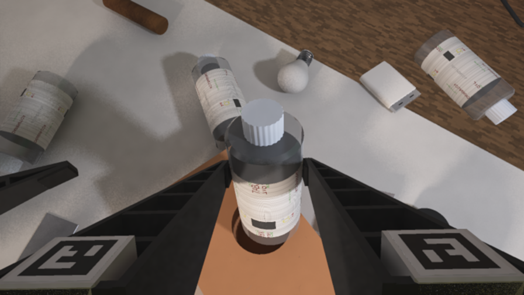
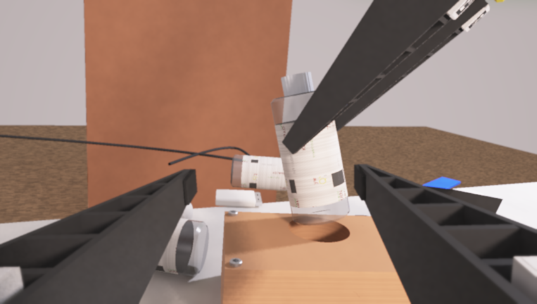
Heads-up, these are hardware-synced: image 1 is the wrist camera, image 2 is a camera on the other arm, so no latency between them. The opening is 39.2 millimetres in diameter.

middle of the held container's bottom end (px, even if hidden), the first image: (270, 219)
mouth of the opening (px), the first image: (261, 223)
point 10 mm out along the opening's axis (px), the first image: (260, 220)
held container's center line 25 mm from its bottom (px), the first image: (268, 197)
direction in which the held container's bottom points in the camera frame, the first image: [0.06, 0.67, 0.74]
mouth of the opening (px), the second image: (318, 228)
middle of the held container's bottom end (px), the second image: (321, 217)
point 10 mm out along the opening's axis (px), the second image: (320, 214)
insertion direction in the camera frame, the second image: [-0.08, 0.97, 0.22]
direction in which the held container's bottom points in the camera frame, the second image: [0.19, 0.98, 0.09]
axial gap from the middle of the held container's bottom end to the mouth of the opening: 5.5 mm
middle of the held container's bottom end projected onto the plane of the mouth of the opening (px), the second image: (320, 225)
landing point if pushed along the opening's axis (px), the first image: (270, 221)
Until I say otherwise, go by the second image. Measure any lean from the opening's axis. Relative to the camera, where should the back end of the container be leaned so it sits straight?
Toward the camera
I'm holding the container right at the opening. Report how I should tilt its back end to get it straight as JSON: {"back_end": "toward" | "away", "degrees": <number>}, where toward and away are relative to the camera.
{"back_end": "toward", "degrees": 5}
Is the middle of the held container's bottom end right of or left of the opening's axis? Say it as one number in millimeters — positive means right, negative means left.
0.9
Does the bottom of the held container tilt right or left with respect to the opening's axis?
right
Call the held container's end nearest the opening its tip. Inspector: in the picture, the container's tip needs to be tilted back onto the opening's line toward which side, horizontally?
Left
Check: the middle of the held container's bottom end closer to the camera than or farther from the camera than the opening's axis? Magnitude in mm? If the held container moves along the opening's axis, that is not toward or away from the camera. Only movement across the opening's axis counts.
6.6 mm farther
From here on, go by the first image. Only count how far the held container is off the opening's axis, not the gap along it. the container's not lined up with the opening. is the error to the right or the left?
to the right
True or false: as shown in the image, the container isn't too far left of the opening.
True
